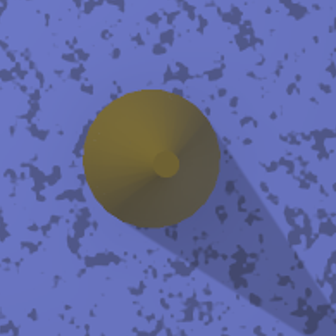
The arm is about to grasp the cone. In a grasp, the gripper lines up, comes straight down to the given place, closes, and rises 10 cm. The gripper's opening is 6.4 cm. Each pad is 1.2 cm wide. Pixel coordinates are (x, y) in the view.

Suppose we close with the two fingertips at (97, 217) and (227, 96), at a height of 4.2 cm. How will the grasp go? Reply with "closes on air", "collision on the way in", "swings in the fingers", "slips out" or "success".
success
